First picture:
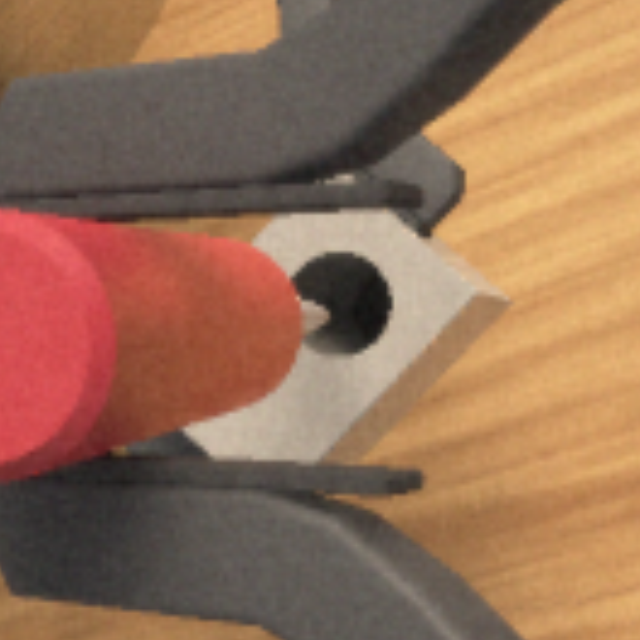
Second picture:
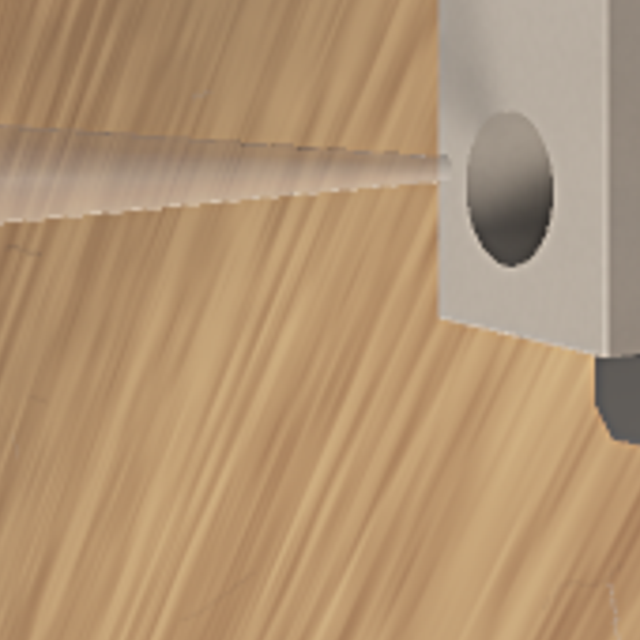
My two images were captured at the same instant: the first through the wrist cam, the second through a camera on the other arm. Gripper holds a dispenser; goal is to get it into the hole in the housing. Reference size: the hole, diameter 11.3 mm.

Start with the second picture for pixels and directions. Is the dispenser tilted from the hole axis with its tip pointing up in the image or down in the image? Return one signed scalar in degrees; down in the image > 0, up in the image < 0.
+1
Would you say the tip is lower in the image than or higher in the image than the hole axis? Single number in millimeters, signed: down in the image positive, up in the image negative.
-1.5
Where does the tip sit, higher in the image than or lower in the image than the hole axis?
higher
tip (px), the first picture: x=321, y=315
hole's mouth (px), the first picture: x=337, y=304
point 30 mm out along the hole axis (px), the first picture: x=283, y=298
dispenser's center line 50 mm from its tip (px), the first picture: x=215, y=325
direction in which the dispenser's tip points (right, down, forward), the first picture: [0.36, -0.02, 0.93]
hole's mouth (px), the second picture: x=507, y=188
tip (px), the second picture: x=445, y=168
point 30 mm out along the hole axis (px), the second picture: x=82, y=205
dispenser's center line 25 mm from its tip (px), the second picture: x=77, y=173
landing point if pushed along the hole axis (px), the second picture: x=506, y=167
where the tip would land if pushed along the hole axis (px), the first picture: x=329, y=316
